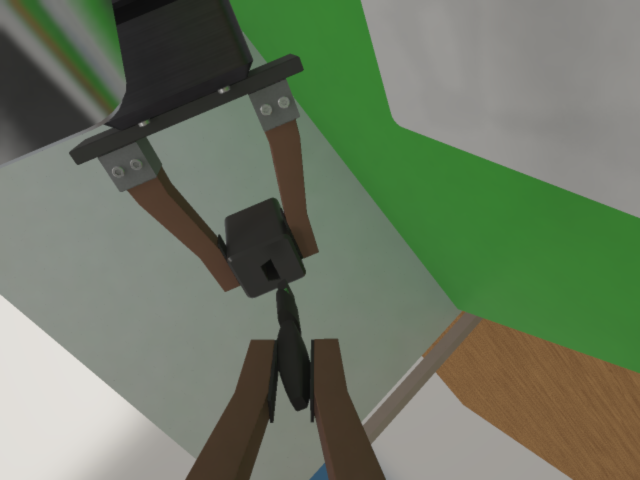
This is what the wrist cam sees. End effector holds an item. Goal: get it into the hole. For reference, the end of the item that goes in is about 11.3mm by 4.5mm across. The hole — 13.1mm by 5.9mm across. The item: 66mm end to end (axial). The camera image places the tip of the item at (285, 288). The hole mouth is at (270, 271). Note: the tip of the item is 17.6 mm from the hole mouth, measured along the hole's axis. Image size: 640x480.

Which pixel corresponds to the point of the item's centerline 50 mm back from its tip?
(294, 368)

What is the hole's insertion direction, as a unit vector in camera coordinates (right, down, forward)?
[-0.23, -0.50, 0.84]

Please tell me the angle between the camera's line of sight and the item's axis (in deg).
35°

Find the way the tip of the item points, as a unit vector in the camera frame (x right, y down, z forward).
[-0.14, -0.46, 0.87]

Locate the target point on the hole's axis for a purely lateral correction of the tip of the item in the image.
(275, 292)

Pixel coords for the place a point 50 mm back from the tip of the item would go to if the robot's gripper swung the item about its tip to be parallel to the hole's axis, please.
(306, 371)

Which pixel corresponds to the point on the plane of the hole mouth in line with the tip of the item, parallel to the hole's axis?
(279, 267)

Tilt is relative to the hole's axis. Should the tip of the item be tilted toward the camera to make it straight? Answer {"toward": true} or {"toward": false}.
{"toward": true}

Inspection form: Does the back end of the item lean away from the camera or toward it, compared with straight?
The back end leans 4° toward the camera.

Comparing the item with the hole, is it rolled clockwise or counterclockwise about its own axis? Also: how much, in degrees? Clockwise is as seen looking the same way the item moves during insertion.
counterclockwise, 1°

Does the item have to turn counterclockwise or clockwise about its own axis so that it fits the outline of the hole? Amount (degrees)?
clockwise, 1°

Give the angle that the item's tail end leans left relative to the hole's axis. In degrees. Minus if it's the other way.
5

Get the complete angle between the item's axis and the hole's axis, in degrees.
6°
